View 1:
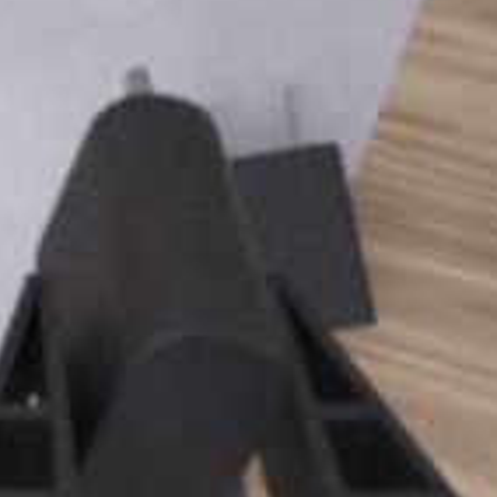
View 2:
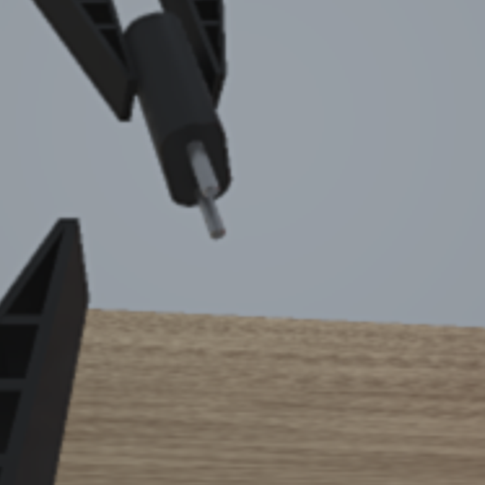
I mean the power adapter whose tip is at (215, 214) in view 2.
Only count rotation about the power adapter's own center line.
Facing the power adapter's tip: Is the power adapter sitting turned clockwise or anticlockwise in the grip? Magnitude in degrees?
anticlockwise, 17 degrees
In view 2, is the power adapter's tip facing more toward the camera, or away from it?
toward
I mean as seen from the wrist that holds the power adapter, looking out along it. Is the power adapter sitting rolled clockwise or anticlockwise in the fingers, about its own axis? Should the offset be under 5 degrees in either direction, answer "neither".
clockwise
